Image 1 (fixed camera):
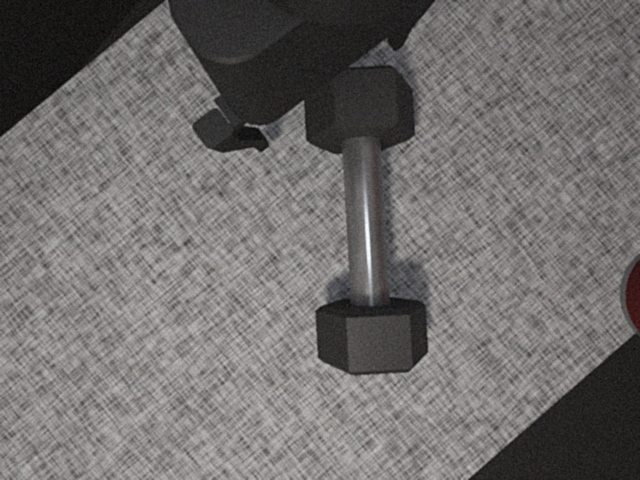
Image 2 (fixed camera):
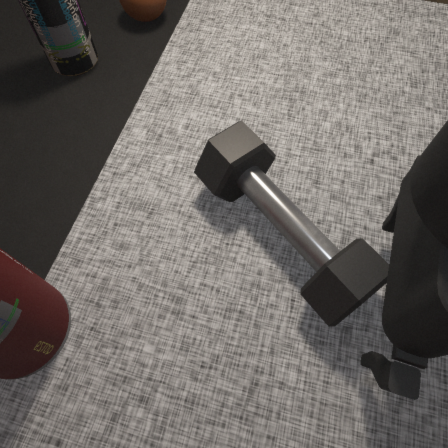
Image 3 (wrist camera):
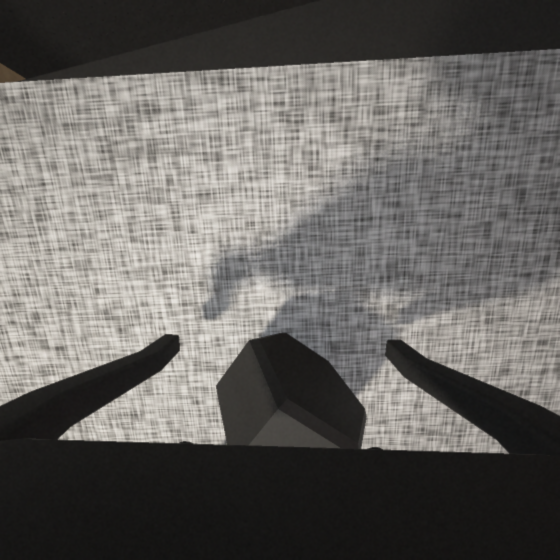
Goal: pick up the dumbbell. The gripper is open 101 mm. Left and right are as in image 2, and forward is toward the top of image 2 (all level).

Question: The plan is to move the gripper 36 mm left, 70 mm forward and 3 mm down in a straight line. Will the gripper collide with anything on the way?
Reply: Yes
